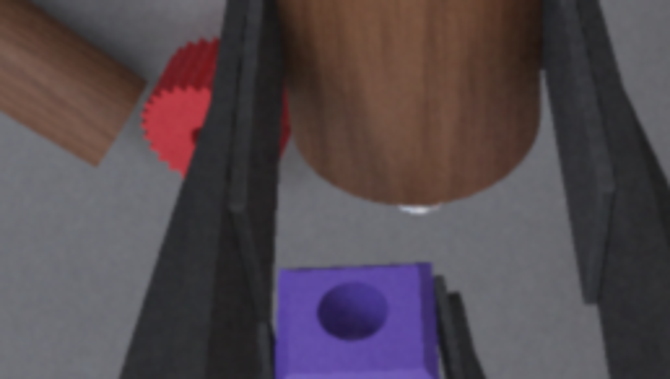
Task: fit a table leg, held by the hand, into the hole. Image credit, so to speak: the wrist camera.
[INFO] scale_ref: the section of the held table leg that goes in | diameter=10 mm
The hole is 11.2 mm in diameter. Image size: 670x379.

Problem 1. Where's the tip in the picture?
(419, 187)
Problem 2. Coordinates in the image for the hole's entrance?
(352, 311)
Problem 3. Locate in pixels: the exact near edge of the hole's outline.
(354, 340)
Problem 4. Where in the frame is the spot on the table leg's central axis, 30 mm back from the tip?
(411, 24)
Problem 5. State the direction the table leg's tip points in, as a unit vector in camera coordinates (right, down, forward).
[0.01, 0.78, 0.63]
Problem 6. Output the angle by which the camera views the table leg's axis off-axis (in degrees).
40°
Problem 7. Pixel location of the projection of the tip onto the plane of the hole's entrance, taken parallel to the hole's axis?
(425, 305)
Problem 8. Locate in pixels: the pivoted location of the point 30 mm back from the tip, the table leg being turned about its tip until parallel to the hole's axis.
(411, 25)
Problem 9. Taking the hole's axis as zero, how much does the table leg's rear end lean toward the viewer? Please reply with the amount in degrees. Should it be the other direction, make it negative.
-1
